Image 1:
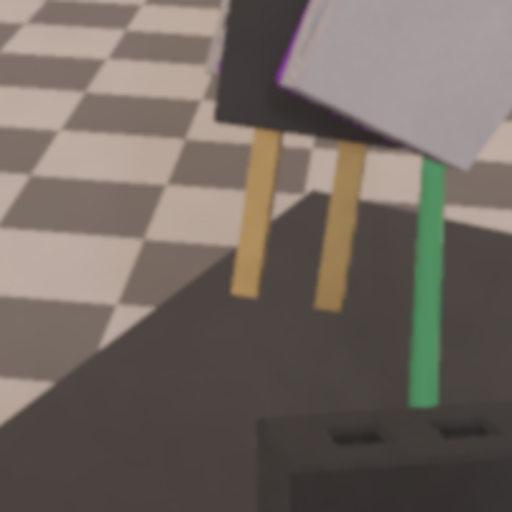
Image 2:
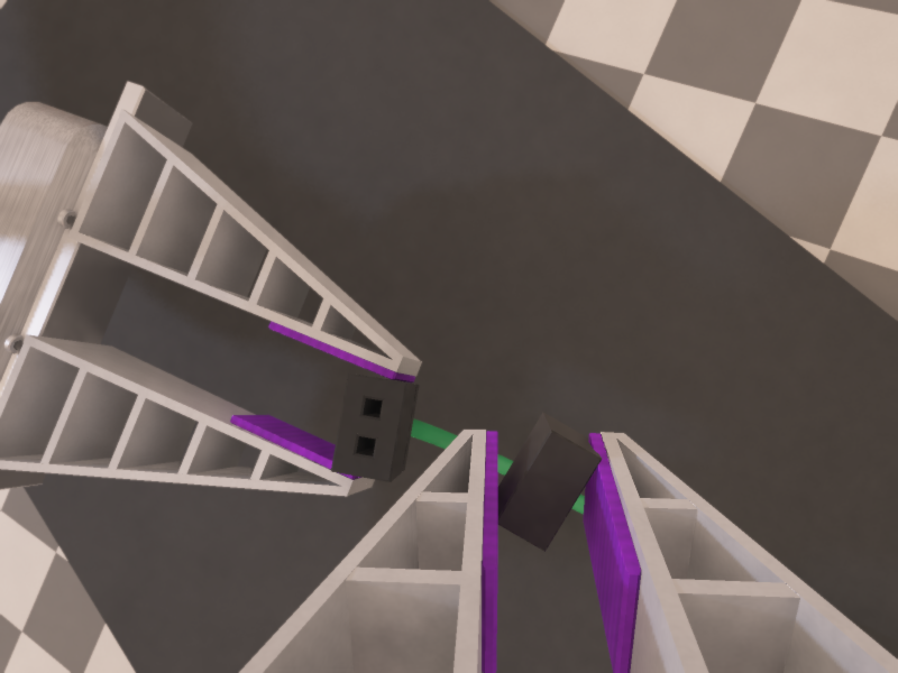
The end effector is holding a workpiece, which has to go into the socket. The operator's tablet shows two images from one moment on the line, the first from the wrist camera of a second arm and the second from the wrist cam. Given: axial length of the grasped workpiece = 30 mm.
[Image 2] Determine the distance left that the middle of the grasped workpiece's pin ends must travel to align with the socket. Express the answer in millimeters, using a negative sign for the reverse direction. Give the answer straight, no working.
34
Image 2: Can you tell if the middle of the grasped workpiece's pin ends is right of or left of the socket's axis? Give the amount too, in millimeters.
Right, 34 mm
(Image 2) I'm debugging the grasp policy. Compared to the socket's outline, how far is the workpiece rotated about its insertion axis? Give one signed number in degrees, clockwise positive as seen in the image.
21°
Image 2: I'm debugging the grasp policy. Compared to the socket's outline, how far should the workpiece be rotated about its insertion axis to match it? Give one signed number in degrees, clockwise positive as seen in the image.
-21°
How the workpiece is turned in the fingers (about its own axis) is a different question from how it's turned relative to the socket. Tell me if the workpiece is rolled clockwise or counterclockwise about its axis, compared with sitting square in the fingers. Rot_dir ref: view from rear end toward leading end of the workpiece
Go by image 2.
Clockwise
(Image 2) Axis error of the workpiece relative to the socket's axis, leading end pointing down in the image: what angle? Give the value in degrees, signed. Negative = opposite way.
-10
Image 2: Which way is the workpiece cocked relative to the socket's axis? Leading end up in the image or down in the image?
Up
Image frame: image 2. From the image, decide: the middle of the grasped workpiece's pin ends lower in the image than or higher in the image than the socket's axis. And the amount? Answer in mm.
Lower, 3 mm
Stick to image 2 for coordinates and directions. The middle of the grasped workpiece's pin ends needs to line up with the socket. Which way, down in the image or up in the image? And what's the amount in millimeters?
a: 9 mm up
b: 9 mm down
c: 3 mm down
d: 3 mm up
d
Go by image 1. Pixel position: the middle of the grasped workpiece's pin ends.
(287, 301)
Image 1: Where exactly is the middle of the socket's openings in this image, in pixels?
(412, 431)
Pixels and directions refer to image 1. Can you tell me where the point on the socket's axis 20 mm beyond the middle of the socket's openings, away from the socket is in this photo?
(414, 154)
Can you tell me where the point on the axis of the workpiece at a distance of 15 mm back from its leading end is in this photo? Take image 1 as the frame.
(310, 142)
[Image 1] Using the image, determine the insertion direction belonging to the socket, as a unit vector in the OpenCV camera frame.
[0.02, 0.98, 0.21]
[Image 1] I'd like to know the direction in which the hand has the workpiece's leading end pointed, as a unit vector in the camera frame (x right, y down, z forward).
[-0.14, 0.98, 0.15]
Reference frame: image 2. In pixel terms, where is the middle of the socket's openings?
(368, 427)
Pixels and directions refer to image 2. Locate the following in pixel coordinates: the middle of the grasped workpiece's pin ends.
(533, 444)
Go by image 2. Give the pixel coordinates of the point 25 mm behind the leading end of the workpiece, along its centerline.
(545, 482)
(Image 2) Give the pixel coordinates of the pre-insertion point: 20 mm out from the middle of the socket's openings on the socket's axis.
(347, 432)
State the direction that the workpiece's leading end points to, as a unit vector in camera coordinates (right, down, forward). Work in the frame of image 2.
[0.06, -0.08, 1.00]
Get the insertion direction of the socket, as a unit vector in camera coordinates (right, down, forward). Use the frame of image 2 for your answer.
[0.07, 0.09, 0.99]
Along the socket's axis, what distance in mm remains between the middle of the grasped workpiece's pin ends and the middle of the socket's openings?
3 mm
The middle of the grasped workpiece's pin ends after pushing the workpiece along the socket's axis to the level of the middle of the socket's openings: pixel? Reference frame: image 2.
(532, 443)
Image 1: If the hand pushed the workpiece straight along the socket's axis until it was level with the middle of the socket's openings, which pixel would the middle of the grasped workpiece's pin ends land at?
(287, 331)
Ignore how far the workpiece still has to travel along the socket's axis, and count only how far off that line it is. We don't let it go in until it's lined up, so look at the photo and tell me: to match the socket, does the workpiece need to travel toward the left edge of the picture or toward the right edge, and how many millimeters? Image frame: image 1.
Toward the right edge, 10 mm
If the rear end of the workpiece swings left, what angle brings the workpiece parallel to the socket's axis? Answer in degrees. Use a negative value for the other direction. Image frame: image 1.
9
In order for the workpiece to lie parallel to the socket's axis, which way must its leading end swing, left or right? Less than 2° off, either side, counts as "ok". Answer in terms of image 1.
Right
